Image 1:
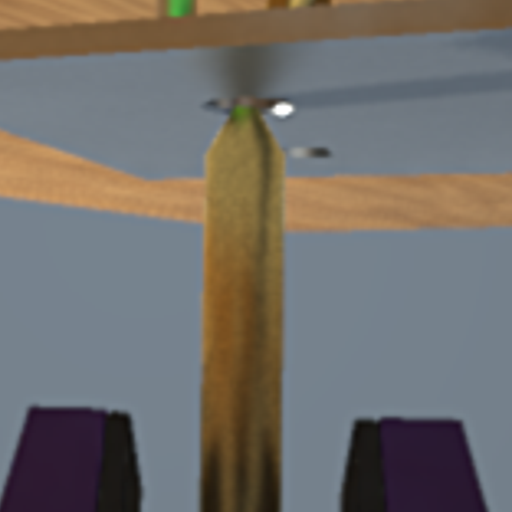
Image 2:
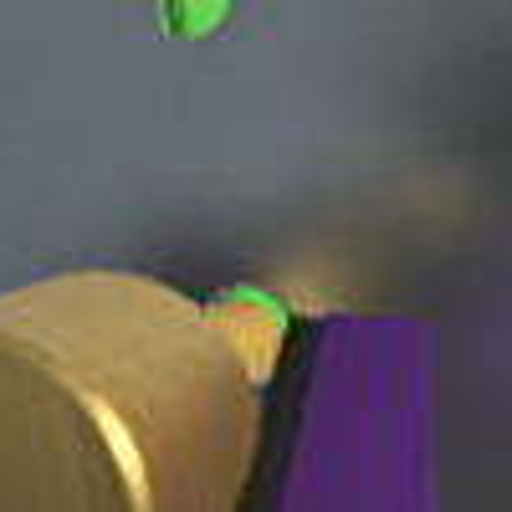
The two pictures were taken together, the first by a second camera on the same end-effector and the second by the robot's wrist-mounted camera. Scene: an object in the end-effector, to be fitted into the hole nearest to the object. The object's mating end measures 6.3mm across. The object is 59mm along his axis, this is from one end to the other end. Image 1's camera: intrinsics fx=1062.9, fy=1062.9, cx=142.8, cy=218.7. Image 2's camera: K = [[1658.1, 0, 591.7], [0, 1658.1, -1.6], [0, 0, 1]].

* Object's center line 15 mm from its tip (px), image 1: (243, 299)
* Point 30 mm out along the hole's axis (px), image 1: (242, 494)
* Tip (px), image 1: (245, 108)
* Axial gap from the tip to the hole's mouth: 0.2 mm
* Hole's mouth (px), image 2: (244, 336)
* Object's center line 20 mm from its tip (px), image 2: (181, 380)
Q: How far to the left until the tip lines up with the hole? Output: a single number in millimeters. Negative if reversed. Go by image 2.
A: 0.2
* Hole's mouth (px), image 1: (248, 106)
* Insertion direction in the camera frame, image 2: [-0.01, 0.07, 1.00]
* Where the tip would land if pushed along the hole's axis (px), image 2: (247, 336)
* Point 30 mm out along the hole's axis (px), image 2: (135, 408)
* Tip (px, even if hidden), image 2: (246, 337)
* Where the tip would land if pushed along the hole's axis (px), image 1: (245, 106)
